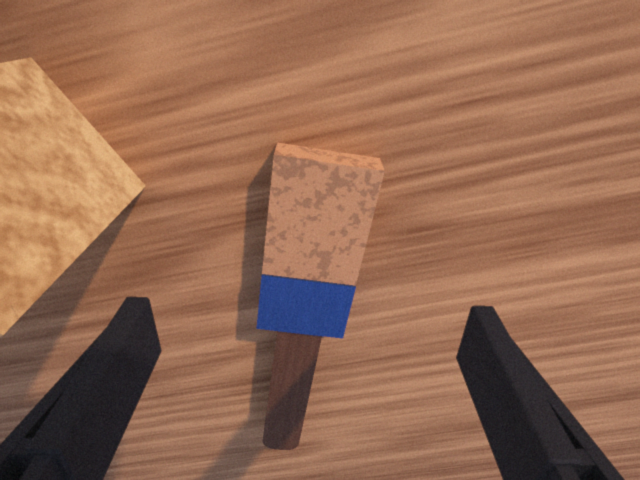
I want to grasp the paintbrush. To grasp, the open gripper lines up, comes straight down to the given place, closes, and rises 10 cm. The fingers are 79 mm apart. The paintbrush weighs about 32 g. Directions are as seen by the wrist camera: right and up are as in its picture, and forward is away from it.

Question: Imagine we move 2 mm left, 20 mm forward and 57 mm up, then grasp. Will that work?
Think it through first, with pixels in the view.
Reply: Open fingertips: (176, 125) and (431, 134)
Their height above the table: 6 mm
Way in: clear.
The fingers overlap it by 6 mm from their tips.
They only catch its edge, so the first finger pushes it aside.
Answer: No.

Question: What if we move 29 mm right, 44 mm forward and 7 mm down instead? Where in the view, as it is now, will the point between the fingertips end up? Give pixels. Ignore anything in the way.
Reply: (390, 322)

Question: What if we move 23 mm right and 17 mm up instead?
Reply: (400, 261)
